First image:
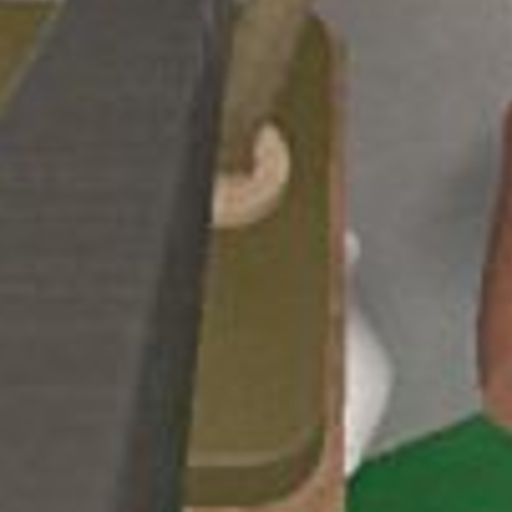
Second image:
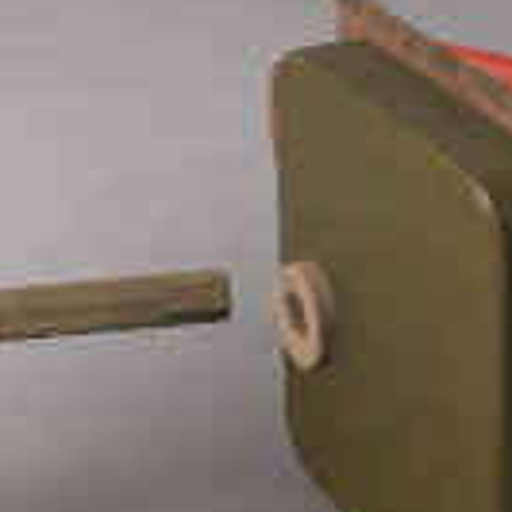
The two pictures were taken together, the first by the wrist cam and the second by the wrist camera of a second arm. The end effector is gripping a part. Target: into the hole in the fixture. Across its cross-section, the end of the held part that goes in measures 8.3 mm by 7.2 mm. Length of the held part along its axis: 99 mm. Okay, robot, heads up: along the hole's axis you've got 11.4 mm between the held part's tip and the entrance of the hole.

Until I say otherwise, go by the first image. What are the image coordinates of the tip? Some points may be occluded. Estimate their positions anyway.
(222, 153)
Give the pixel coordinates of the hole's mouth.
(228, 160)
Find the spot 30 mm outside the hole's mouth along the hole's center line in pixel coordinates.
(223, 28)
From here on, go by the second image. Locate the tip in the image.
(227, 294)
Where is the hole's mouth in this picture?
(295, 317)
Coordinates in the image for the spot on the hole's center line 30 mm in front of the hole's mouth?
(118, 357)
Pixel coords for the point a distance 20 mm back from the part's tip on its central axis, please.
(100, 306)
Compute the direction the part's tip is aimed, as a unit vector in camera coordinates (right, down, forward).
[0.99, -0.08, 0.07]
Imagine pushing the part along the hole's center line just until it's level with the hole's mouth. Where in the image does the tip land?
(294, 280)
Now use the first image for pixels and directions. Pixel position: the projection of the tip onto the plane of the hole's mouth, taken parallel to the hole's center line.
(224, 200)
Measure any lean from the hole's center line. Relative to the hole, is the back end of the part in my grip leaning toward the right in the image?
Yes
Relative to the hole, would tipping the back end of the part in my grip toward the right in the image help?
No
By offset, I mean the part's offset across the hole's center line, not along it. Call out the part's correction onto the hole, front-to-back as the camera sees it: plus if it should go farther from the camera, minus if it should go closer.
+6.7 mm
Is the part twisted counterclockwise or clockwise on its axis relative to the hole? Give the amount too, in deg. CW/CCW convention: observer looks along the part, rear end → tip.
0°
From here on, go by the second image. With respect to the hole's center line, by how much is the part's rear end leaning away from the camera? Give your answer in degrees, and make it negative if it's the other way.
12
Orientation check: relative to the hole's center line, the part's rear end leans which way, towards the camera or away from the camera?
away
